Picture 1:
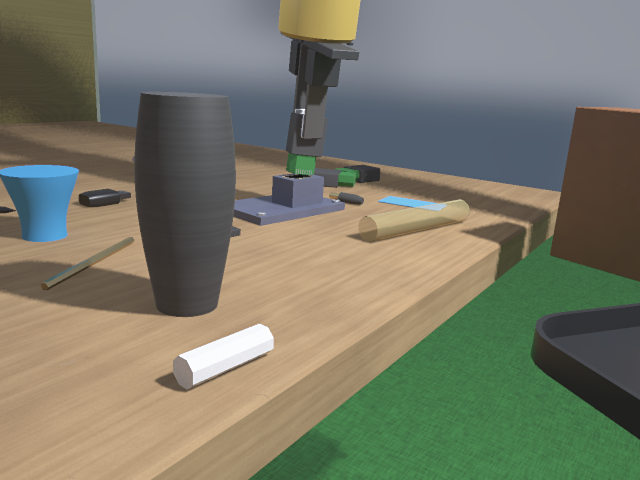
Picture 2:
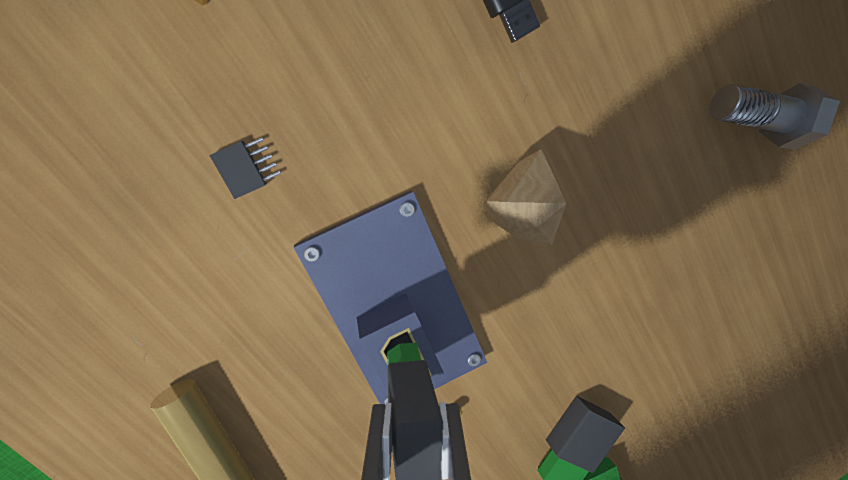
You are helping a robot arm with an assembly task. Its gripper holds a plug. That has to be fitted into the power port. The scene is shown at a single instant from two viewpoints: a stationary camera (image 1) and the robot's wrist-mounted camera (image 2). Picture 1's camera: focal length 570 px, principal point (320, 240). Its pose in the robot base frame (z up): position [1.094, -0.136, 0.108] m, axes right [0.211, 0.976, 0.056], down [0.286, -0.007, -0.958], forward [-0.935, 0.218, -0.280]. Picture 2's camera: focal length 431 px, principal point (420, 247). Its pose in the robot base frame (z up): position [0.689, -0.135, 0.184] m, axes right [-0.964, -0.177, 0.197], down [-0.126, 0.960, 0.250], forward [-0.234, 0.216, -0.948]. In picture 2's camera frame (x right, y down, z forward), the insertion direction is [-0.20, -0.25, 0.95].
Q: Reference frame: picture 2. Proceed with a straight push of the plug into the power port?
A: Not yet. Swing the plug's tail end 4° to the right and 5° nearer to the camera, pivoting on its tip. Twist it 23° anticlockwise, as seen from its tail end. Move the plug 1.8 mm to the right and 0.8 mm nearer to the camera. Then push it straight in.
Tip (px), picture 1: (300, 173)
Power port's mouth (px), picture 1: (298, 176)
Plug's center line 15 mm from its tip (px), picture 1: (303, 154)
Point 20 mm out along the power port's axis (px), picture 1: (299, 151)
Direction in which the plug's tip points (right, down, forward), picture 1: [-0.16, 0.95, 0.28]
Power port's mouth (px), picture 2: (404, 359)
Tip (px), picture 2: (402, 366)
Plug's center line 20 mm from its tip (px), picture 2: (408, 400)
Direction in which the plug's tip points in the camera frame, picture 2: [-0.16, -0.34, 0.93]
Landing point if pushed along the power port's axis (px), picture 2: (400, 362)
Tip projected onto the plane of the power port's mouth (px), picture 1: (300, 176)

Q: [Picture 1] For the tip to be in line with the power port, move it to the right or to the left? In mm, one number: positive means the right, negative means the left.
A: -1.7
